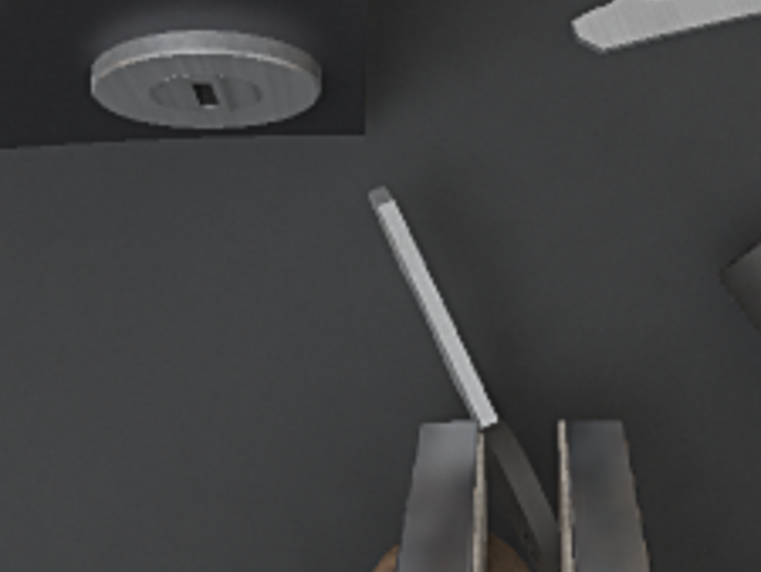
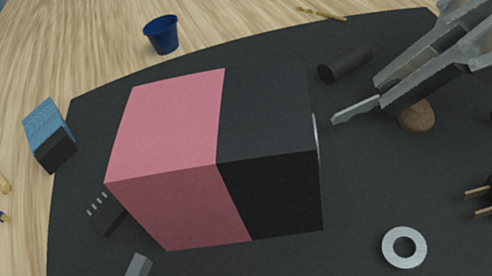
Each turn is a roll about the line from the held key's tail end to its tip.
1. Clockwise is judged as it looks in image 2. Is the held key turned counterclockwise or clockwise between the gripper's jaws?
counterclockwise
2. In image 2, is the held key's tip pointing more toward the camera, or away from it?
toward
